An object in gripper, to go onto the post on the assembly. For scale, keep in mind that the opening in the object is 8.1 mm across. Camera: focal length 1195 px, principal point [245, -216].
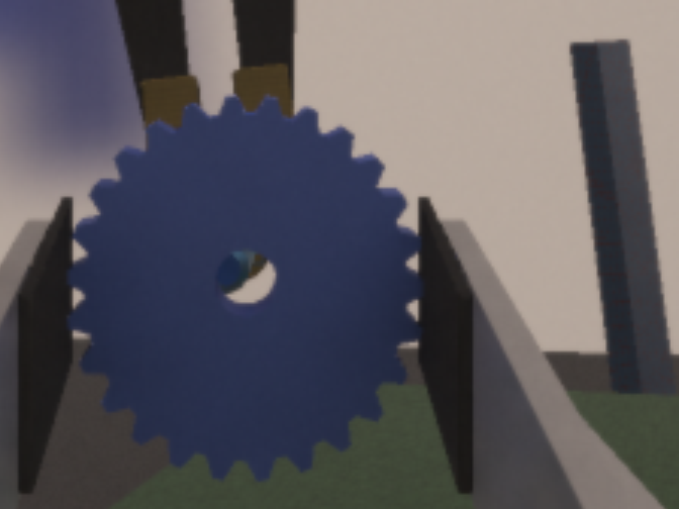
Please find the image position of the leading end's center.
[245, 272]
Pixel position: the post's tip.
[225, 269]
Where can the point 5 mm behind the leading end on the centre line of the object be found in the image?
[245, 279]
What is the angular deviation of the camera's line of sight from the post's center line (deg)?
5
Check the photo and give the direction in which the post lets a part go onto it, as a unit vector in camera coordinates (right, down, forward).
[0.03, 0.31, 0.95]
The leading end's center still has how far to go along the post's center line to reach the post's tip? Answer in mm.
Unclear when looking along the axis: probably 4 to 23 mm. A look from the side would help.
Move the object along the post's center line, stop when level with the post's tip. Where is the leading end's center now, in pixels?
[247, 266]
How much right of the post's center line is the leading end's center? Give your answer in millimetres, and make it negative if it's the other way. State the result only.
3
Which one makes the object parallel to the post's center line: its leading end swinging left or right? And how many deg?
2° right
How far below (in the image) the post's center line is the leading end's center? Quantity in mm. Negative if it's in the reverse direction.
0
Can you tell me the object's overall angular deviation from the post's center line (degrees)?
6
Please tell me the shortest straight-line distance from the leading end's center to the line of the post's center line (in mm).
3
